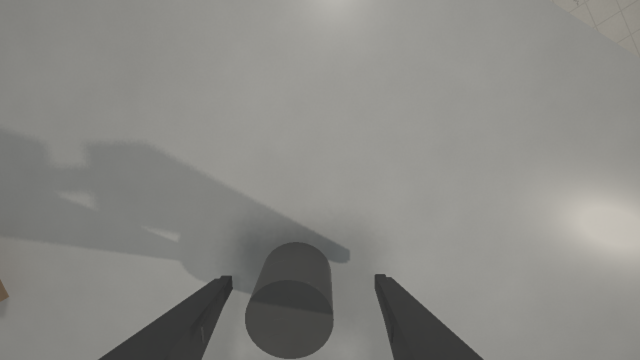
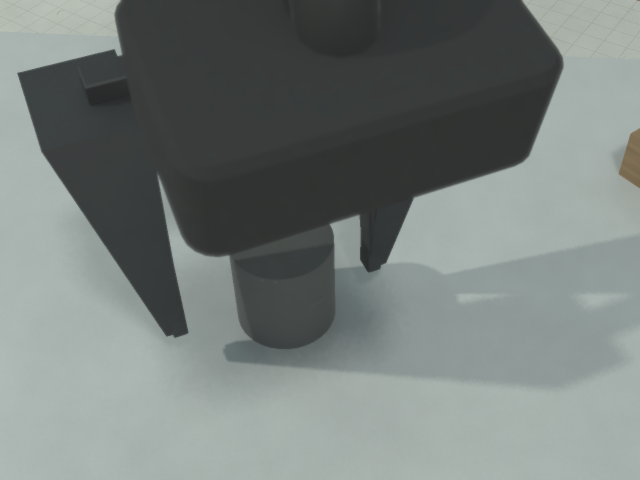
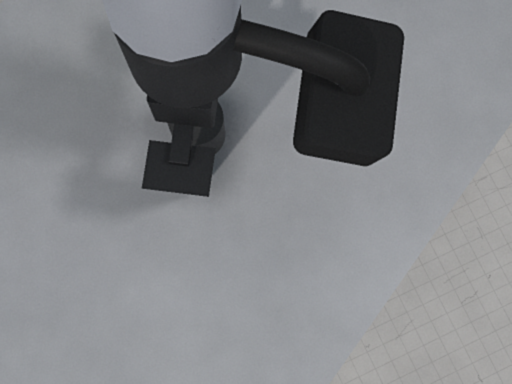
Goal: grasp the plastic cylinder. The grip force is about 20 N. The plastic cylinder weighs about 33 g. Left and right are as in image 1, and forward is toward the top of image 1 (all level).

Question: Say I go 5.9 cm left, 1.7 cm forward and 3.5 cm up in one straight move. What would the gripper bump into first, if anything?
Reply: The plastic cylinder
